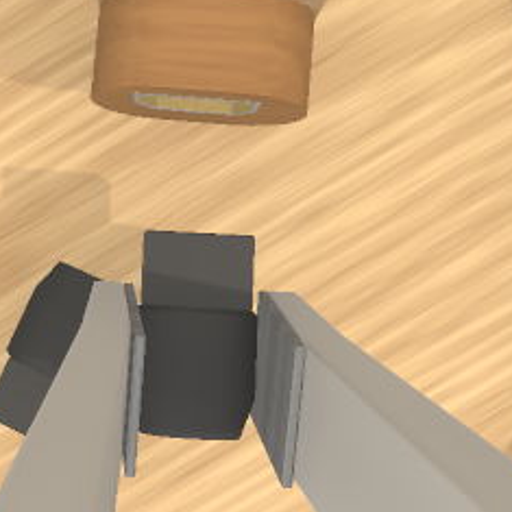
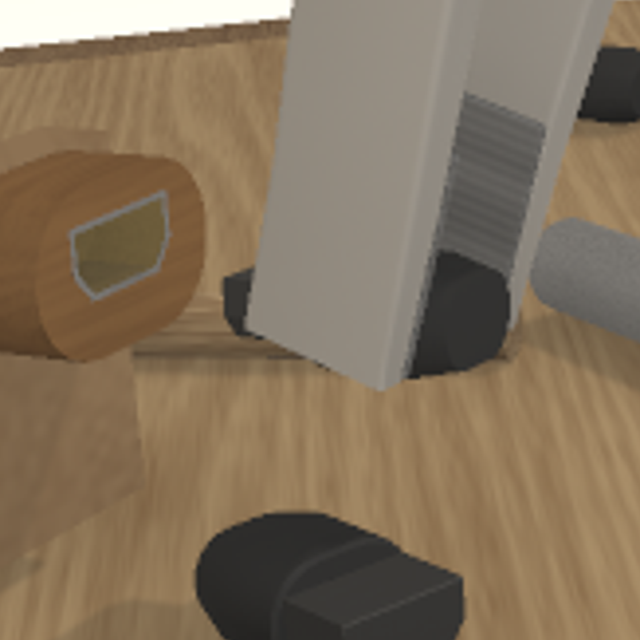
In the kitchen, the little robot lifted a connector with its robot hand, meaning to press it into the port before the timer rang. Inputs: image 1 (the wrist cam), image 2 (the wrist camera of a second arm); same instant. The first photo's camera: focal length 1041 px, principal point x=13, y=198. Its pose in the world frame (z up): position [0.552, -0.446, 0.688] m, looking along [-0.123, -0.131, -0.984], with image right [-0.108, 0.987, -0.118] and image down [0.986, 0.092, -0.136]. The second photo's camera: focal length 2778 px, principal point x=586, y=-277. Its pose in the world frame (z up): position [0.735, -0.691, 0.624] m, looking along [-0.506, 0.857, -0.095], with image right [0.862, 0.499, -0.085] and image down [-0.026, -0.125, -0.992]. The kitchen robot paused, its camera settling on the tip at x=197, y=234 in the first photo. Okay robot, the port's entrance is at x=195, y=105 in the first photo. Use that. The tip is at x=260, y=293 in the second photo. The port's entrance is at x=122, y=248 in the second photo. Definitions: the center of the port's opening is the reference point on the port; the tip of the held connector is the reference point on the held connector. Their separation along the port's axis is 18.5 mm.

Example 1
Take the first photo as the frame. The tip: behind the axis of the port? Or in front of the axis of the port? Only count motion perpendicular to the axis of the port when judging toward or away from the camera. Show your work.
The first photo: tip at x=197, y=234, port at x=195, y=105
The second photo: tip at x=260, y=293, port at x=122, y=248
Let g be the gap along the axis, d the offset away from the first photo's camera, and s the offset to the right in the first photo
s ≈ 1.9 mm
In the first photo it looks 19.2 mm out along the axis: 0.97 g + 0.23 d = 19.2
In the second photo it looks 3.8 mm across the axis (down is positive): 0.93 d - 0.37 s = 3.8
Solving: g = 18.6 mm, d = 4.8 mm
=> behind
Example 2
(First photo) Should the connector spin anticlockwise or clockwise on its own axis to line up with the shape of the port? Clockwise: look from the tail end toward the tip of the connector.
anticlockwise
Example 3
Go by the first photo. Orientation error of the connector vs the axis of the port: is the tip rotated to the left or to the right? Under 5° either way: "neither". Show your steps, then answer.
Tip at x=197, y=234
20 mm back along its center line: x=191, y=369
If it were straight, that would be at x=185, y=368
The difference has a component of 6.4 px to the right
At about 6.89 px/mm, that's 6.4 / 6.89 = 0.9 mm
Its tail end leans asin(0.9 / 20) = 3° that way, so its tip points to the left
=> neither
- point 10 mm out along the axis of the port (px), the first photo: x=189, y=171
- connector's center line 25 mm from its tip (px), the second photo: x=444, y=315
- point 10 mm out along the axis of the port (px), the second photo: x=187, y=253
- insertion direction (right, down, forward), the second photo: [-0.86, 0.03, 0.51]
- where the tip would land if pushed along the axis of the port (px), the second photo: x=137, y=281
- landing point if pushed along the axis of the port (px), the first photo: x=207, y=113
